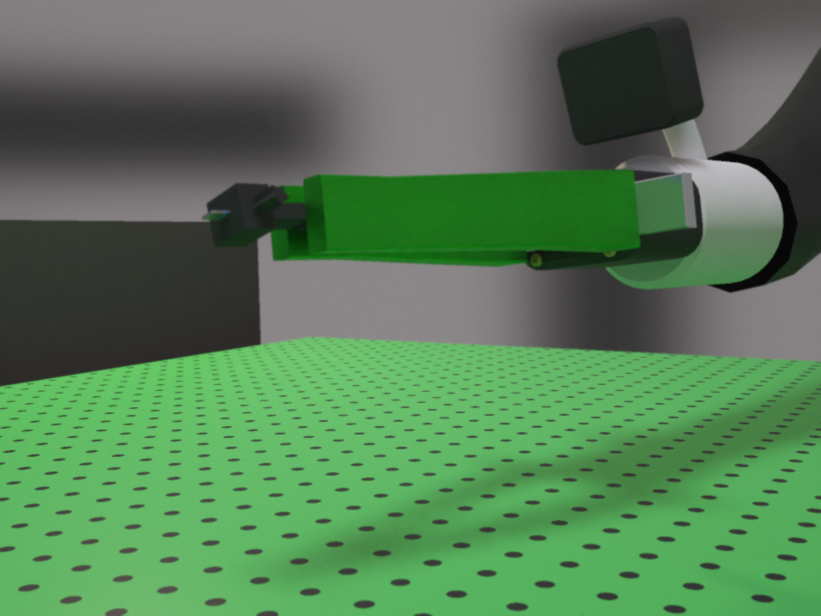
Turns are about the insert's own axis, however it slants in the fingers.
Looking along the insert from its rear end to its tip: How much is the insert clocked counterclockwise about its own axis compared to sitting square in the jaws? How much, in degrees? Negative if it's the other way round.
-10.8
